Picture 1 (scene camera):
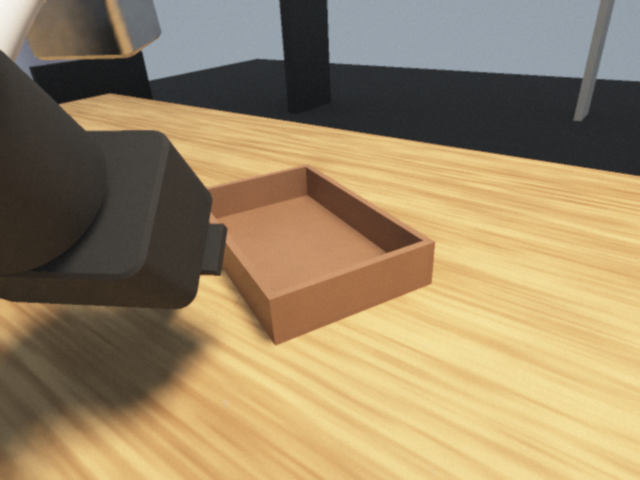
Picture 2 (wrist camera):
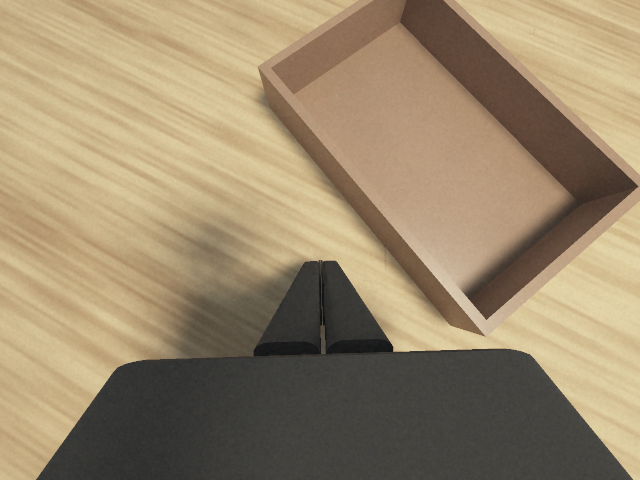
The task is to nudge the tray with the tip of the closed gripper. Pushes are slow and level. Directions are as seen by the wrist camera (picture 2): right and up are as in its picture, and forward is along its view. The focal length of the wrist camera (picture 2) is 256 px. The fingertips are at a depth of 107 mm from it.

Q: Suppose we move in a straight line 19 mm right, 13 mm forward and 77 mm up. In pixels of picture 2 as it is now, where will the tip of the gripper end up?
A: (360, 98)

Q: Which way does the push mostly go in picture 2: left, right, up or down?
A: up

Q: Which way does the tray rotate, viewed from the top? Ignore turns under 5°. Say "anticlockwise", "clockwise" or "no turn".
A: clockwise
